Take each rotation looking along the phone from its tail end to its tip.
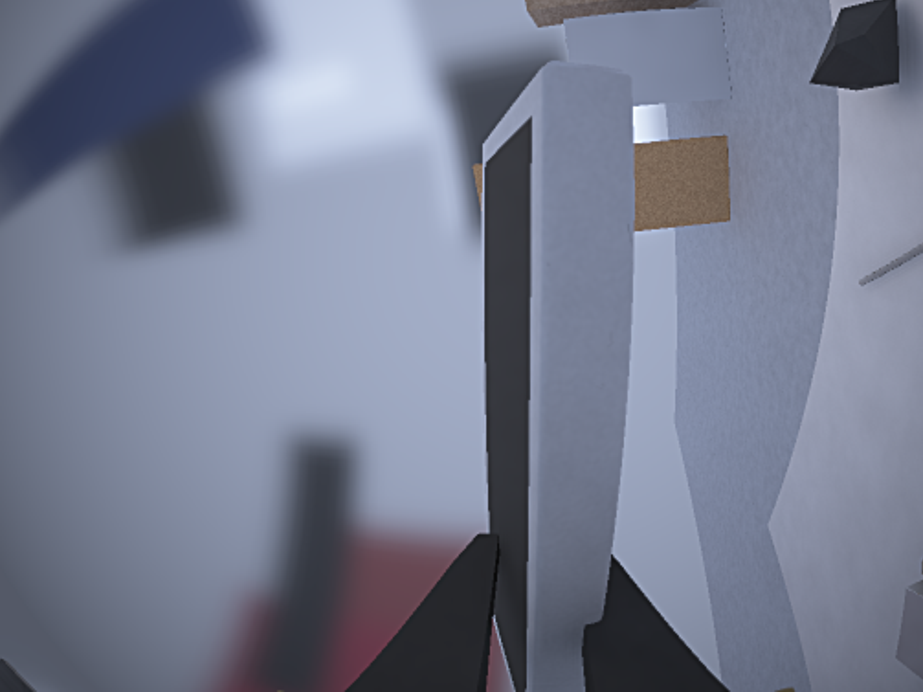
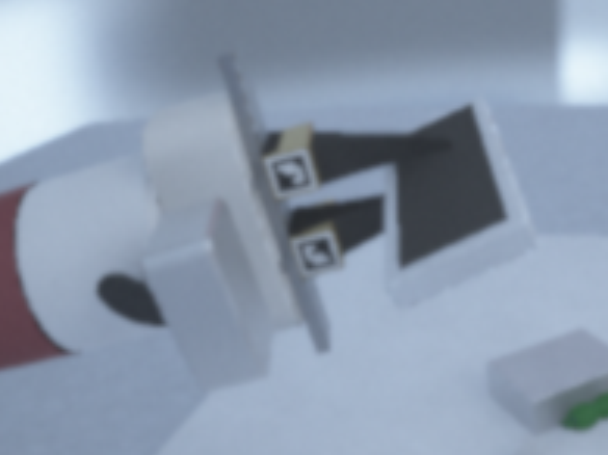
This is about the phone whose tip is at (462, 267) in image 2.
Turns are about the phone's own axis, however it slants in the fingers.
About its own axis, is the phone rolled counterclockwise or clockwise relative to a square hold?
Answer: Clockwise

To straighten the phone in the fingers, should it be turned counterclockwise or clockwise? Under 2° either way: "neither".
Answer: Counterclockwise
